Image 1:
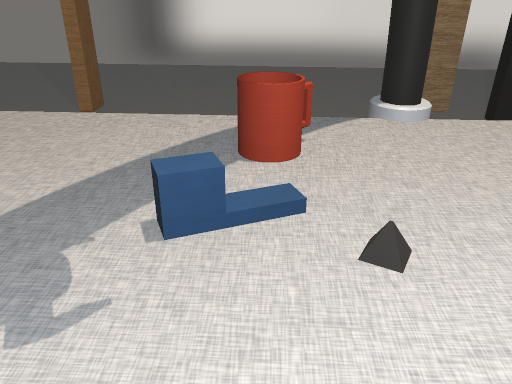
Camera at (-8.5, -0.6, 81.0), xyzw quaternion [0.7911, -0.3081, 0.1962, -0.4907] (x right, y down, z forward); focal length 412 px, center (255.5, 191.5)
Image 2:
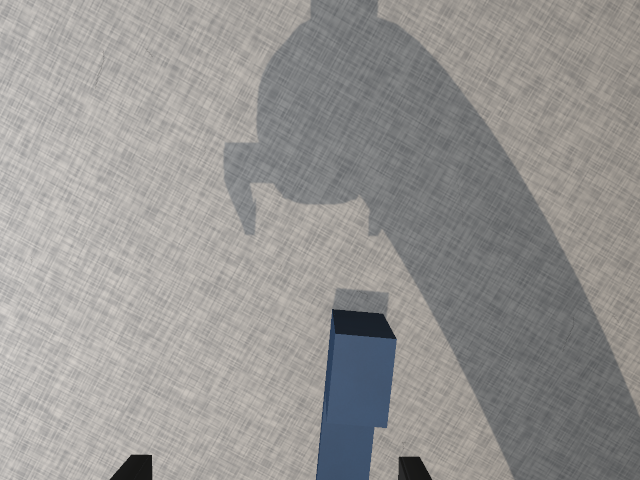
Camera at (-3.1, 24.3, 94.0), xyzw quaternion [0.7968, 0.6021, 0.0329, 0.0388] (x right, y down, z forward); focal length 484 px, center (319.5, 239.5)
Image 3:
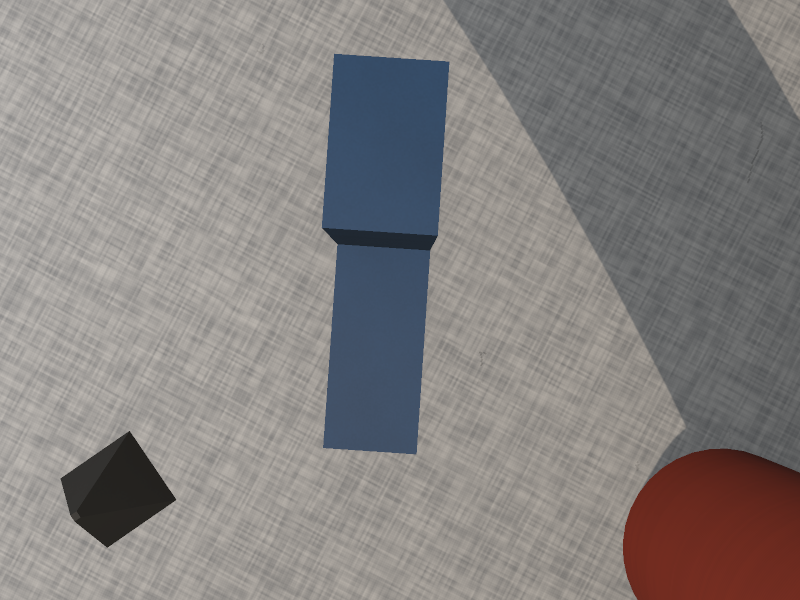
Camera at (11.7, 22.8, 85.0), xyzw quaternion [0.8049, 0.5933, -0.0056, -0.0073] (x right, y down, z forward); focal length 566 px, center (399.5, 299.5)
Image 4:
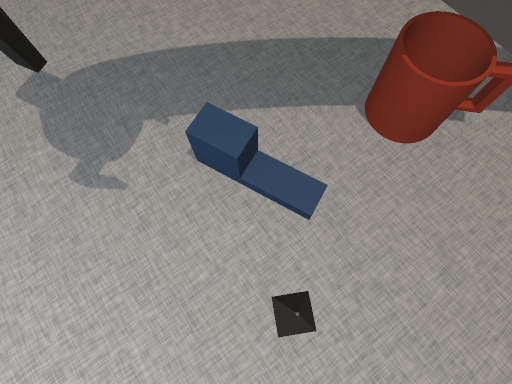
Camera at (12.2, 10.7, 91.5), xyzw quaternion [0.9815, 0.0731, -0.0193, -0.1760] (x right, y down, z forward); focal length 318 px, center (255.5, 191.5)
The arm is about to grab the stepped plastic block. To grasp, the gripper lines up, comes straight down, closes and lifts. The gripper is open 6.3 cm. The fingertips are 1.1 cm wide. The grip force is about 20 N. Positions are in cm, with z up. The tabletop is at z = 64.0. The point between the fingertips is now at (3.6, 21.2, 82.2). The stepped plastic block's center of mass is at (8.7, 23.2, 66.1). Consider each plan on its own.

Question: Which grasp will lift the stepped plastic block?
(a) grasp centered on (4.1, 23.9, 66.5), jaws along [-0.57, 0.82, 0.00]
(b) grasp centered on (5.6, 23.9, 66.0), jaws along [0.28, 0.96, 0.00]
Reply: (b)

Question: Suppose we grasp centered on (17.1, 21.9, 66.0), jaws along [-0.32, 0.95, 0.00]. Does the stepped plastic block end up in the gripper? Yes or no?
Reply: No

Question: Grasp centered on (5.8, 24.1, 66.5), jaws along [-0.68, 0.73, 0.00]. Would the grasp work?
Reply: No

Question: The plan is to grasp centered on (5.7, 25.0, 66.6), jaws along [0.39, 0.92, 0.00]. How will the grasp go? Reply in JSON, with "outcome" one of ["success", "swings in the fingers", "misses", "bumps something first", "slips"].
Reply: {"outcome": "success"}

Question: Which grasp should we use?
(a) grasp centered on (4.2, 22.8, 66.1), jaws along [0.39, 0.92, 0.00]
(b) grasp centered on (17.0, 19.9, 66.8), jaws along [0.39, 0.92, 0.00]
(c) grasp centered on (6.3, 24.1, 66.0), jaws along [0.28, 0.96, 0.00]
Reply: (c)

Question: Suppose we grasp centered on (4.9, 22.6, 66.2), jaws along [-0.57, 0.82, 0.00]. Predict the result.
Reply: It slips out as the fingers close.

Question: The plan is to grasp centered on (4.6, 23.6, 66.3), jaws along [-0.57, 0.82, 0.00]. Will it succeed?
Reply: No.

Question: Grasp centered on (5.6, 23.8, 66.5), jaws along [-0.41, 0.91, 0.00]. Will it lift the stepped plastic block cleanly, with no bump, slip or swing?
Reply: No
